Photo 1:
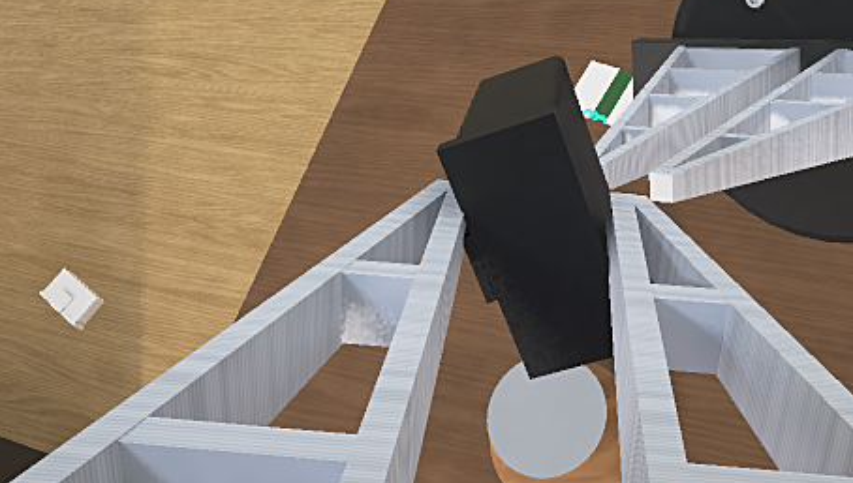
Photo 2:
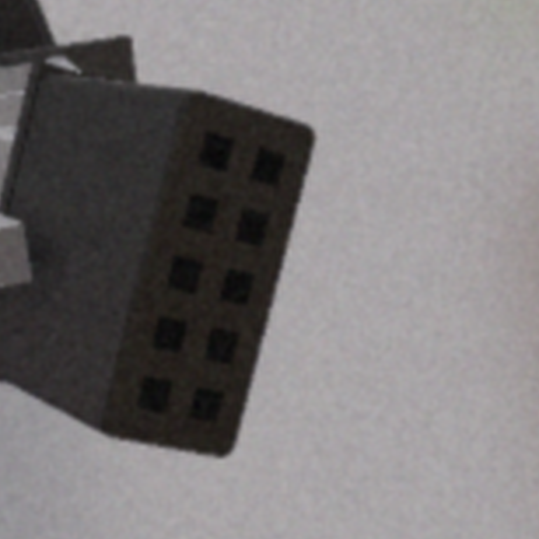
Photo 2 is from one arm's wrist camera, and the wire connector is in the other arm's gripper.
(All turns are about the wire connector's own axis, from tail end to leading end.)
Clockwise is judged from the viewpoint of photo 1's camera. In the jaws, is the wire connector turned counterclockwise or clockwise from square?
Counterclockwise

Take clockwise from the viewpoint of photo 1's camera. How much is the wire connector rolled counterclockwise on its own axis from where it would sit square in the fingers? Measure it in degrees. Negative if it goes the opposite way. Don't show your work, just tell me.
+24
